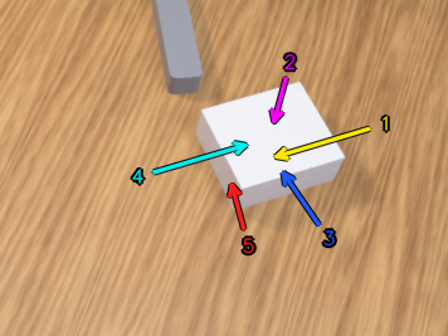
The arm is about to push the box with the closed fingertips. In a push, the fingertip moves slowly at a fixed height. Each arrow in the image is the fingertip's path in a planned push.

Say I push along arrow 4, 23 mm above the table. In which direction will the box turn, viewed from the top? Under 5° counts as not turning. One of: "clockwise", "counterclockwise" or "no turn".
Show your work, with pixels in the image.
The push goes from [154, 172] to [245, 145].
In the image, it goes mostly right.
The center of mass is at [267, 145]. Projected to the push's height, it's at [270, 137].
The push's line passes through the center of mass.
Pushing right, through the center of mass, slides it with almost no turn.
Answer: no turn
